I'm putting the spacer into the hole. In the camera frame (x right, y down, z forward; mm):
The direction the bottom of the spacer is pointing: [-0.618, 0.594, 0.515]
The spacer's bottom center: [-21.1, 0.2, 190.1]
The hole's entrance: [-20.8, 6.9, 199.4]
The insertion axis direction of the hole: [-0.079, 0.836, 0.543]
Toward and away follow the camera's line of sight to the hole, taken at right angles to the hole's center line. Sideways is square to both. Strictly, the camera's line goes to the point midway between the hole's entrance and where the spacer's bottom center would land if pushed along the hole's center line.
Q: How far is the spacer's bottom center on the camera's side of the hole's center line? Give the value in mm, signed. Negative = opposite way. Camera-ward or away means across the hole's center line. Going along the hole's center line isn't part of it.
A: 4.0
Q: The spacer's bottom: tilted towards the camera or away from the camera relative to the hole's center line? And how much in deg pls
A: away, 10°
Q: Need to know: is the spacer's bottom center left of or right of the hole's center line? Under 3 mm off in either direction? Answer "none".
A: none
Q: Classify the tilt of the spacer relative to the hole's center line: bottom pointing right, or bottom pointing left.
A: left
